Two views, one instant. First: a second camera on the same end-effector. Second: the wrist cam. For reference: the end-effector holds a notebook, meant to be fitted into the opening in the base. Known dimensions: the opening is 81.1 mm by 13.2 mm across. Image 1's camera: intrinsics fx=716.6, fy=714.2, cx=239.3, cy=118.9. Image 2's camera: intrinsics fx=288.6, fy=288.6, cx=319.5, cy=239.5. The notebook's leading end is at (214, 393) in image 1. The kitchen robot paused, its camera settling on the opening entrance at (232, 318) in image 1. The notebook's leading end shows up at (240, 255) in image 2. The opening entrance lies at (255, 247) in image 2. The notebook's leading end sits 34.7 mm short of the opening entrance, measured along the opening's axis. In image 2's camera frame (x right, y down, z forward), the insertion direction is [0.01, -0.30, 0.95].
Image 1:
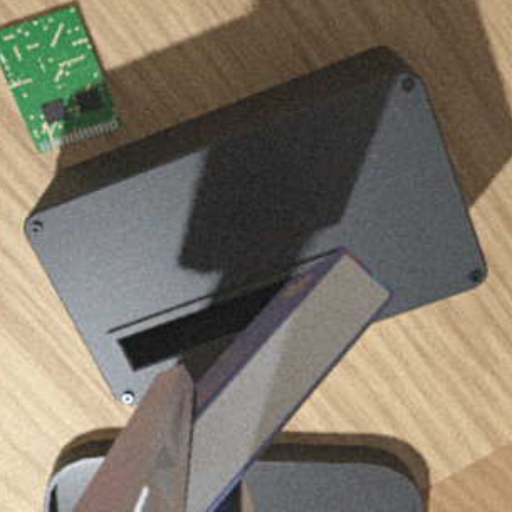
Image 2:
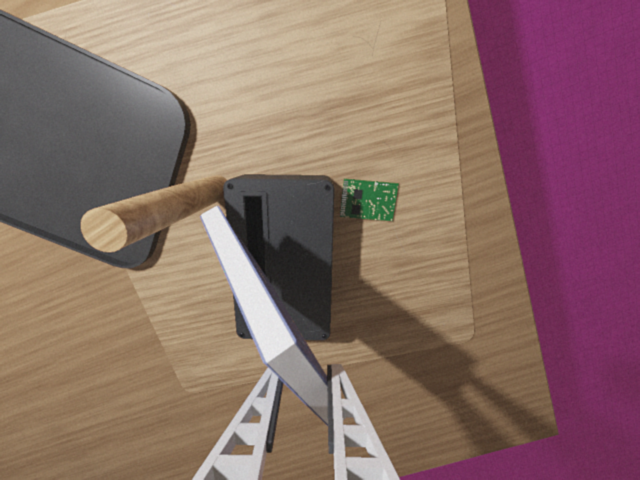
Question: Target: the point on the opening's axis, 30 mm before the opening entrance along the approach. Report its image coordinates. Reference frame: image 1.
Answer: (230, 372)
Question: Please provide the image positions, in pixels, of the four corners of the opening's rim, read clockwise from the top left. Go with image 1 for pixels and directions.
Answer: (119, 340), (334, 263), (347, 294), (134, 369)
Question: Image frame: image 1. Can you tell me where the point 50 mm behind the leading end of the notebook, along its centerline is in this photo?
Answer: (213, 412)
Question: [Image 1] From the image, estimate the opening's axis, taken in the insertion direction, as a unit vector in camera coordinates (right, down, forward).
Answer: [0.00, -0.30, 0.95]
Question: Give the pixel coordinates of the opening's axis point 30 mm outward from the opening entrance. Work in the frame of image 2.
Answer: (246, 261)
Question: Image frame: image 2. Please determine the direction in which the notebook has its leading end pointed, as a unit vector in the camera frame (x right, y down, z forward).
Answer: [-0.49, -0.49, 0.72]
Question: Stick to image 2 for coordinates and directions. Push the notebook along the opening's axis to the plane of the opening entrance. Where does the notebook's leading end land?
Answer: (252, 239)
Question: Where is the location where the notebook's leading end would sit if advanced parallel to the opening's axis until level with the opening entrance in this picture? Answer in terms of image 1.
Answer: (218, 328)
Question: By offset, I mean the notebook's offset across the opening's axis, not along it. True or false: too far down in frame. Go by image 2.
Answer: False
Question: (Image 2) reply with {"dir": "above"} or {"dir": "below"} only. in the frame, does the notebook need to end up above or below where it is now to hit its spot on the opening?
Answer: {"dir": "below"}
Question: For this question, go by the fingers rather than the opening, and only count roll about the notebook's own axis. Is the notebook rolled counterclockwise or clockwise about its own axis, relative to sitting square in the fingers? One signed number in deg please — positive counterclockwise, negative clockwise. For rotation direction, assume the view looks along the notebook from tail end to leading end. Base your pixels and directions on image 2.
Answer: 19.8
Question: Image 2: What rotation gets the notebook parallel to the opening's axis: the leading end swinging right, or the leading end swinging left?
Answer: Right
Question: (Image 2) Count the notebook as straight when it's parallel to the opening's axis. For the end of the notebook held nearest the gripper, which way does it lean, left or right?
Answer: right
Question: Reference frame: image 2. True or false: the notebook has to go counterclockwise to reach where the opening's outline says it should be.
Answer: False.
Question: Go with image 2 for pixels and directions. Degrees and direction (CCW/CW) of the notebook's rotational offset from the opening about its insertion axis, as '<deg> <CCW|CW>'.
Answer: 24.1 CCW
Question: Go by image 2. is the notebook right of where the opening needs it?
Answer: no
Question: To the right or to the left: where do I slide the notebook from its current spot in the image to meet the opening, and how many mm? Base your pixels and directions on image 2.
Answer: To the right, 2 mm
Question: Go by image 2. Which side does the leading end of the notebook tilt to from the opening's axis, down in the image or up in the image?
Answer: Up
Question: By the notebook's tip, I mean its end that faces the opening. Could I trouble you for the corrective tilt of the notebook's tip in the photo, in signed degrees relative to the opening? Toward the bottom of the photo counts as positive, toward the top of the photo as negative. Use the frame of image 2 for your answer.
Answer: +14.1°
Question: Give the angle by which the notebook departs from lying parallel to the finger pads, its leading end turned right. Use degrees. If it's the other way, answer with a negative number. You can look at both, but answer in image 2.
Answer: -29.9
